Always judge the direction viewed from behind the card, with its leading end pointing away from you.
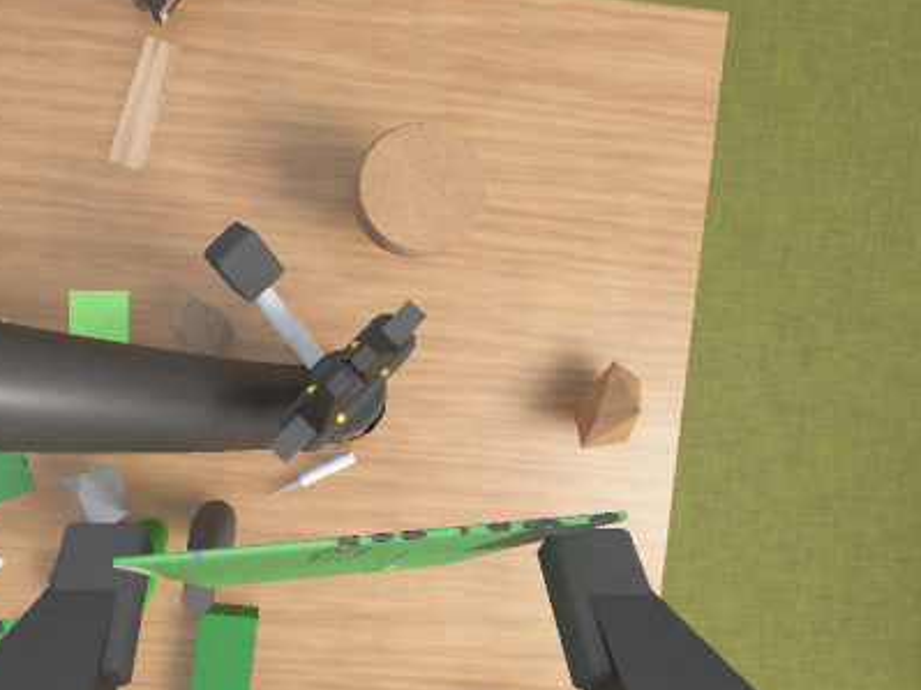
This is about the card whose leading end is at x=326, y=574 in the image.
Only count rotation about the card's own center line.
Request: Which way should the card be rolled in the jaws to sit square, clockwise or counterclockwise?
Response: Clockwise
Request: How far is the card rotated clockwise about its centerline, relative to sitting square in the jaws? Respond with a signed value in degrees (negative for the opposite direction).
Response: -6
